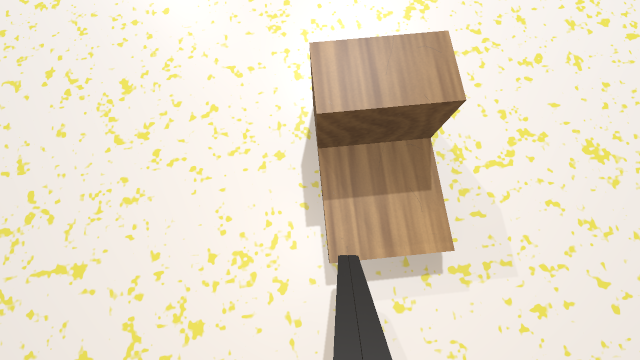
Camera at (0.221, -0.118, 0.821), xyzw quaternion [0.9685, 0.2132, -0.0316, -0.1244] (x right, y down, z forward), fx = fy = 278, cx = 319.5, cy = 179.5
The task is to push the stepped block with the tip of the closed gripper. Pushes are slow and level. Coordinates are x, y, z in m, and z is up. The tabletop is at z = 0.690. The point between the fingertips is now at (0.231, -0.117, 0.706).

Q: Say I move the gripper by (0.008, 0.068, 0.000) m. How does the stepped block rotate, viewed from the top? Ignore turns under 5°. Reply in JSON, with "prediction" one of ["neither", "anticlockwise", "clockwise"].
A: {"prediction": "anticlockwise"}

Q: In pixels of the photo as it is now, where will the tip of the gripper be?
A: (423, 125)

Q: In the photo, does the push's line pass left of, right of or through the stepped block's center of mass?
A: Right of it
